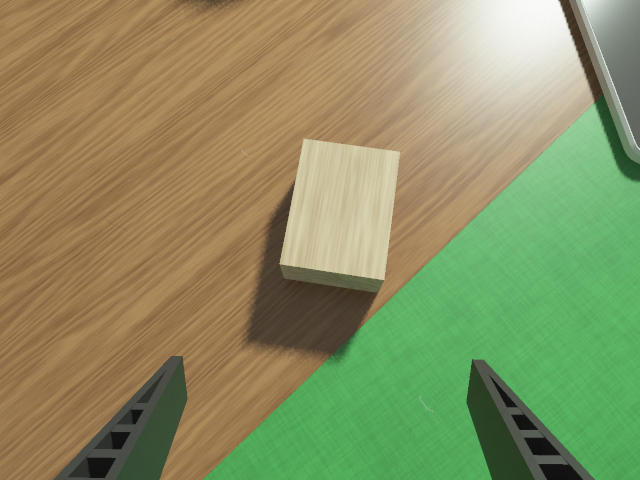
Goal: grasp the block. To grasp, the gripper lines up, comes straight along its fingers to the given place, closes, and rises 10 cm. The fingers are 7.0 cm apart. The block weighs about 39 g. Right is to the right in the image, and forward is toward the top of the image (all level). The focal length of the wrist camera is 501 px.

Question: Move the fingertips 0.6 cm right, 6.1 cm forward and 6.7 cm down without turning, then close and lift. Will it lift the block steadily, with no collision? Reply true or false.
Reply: false
